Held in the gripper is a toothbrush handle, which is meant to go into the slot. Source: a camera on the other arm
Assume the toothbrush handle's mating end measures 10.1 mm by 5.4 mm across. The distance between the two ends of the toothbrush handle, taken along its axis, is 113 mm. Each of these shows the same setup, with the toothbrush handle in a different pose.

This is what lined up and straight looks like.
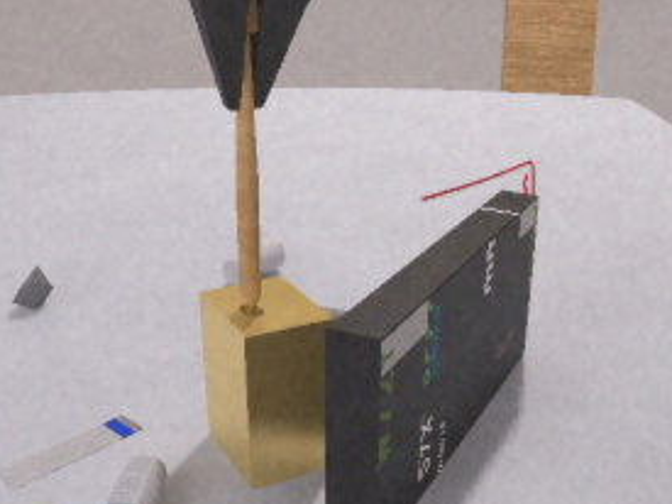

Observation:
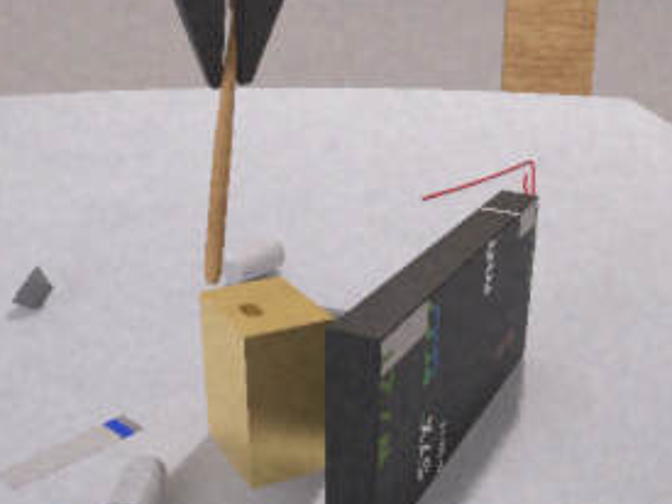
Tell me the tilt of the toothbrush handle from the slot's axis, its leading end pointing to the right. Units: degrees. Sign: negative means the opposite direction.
-7
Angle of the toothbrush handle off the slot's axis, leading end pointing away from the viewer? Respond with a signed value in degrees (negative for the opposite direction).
-17
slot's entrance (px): [251, 310]
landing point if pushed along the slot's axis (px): [214, 318]
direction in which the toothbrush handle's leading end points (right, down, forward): [-0.08, 0.99, 0.12]

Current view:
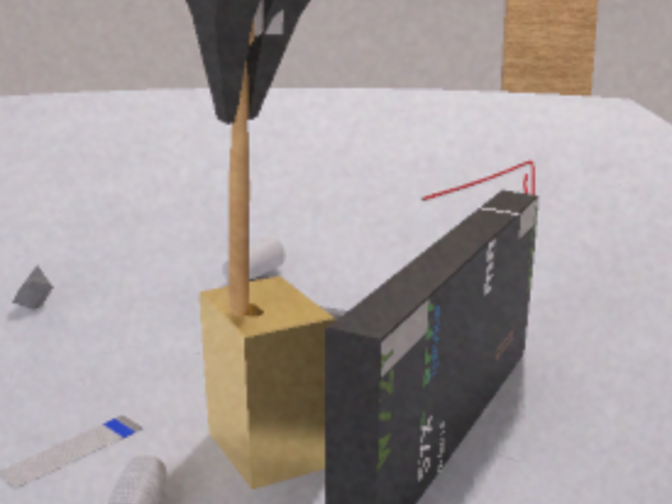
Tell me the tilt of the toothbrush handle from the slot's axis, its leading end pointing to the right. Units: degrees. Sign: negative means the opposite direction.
-2
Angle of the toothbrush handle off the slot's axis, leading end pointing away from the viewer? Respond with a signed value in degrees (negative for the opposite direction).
1
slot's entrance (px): [251, 310]
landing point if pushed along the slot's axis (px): [238, 314]
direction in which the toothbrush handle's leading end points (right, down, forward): [-0.06, 0.90, 0.43]

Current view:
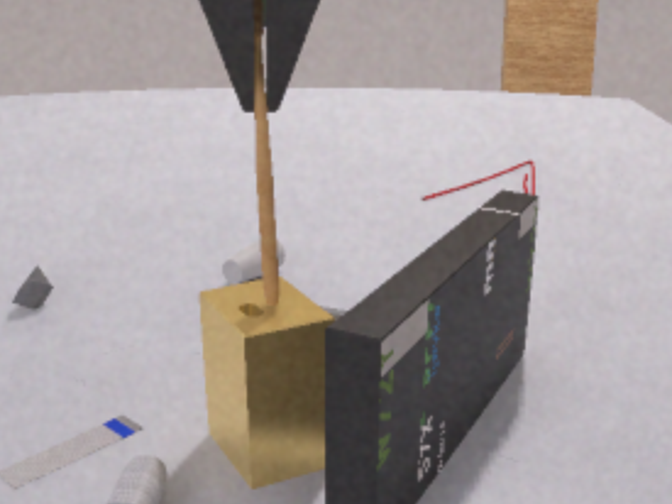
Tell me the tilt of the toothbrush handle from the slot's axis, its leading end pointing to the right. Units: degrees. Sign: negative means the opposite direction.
2
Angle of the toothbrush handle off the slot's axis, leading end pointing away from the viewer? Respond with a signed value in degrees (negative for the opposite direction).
-12
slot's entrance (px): [251, 310]
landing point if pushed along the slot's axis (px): [272, 307]
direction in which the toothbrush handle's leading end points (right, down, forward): [0.04, 0.97, 0.23]

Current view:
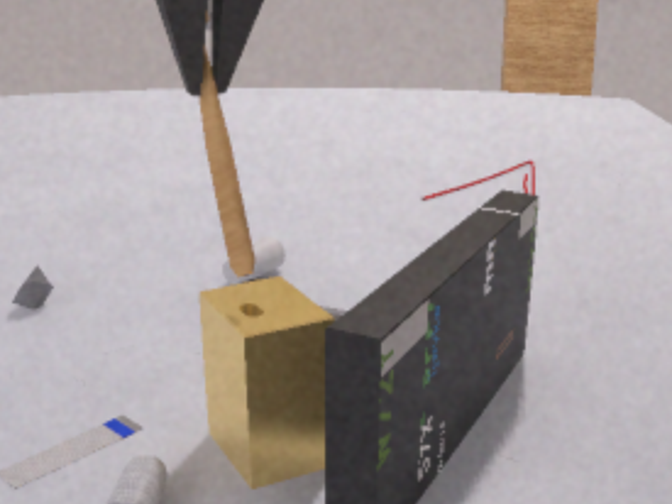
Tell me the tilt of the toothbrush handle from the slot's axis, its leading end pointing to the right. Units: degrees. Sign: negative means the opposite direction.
10
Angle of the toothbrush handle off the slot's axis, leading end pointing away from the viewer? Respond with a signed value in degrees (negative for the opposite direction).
-28
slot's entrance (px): [251, 310]
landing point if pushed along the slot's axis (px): [246, 308]
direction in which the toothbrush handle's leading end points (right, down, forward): [0.22, 0.97, -0.04]

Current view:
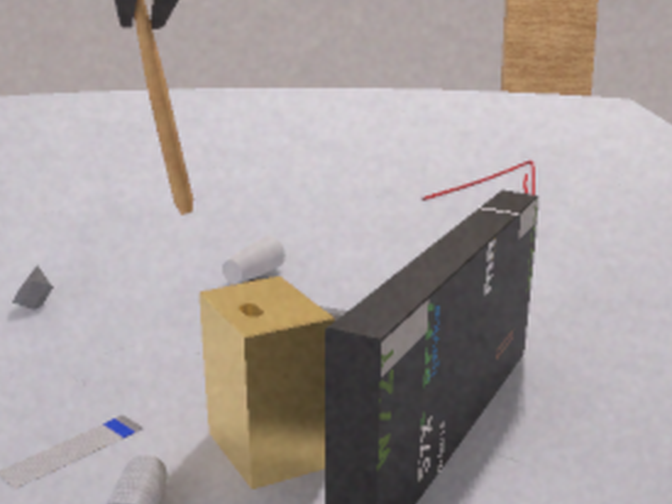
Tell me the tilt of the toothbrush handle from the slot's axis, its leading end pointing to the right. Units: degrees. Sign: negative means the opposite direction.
11
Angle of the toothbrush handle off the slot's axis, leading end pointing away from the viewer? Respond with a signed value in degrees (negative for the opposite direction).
-13
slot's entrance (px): [251, 310]
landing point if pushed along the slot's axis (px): [192, 299]
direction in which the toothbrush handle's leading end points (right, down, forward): [0.21, 0.95, 0.23]

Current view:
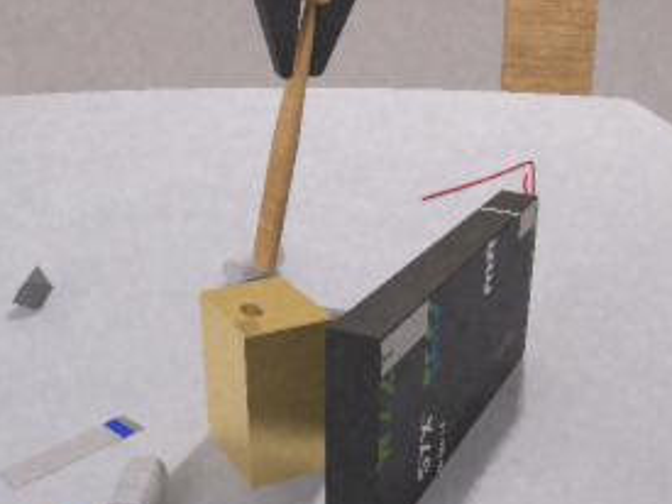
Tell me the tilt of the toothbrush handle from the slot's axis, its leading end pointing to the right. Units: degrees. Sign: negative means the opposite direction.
-10
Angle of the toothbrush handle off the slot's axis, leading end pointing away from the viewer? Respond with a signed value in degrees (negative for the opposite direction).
2
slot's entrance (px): [251, 310]
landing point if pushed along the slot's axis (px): [263, 307]
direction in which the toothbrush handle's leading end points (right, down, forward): [-0.20, 0.89, 0.41]
